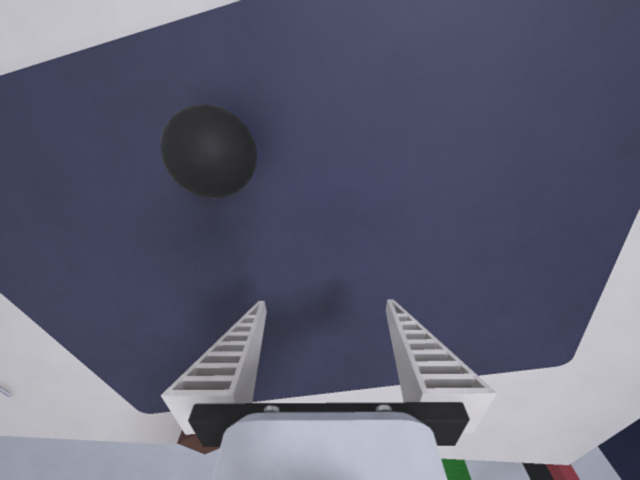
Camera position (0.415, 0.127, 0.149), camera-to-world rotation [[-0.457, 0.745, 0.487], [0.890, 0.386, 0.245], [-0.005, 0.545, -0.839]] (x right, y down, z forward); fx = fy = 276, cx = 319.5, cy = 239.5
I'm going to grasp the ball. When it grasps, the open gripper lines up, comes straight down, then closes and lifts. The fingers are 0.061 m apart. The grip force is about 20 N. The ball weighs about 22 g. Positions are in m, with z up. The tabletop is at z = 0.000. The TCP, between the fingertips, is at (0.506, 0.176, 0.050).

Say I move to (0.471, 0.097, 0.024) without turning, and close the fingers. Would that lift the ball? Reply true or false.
true

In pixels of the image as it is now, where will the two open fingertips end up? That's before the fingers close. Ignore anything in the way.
(140, 156) and (274, 154)

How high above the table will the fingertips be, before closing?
0.024 m

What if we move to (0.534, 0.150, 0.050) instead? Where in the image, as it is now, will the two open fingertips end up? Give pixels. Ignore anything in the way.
(200, 322) and (315, 321)

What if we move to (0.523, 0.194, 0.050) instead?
(285, 336) and (396, 335)

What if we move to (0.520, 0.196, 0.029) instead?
(293, 305) and (393, 303)
